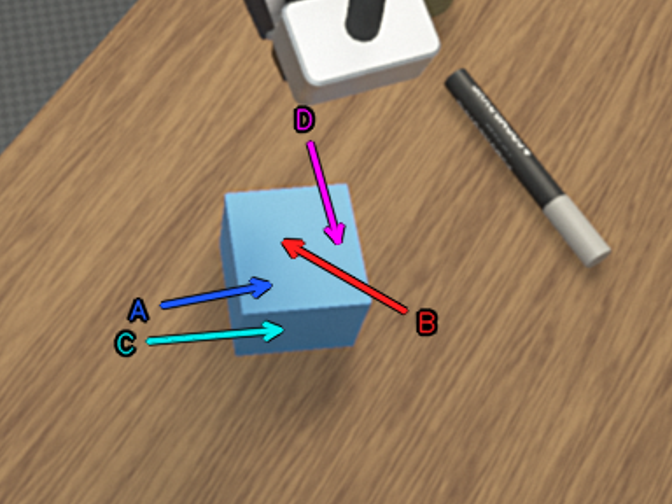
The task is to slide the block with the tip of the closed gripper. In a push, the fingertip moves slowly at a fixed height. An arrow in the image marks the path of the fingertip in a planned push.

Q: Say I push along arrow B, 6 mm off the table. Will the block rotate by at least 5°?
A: Yes.
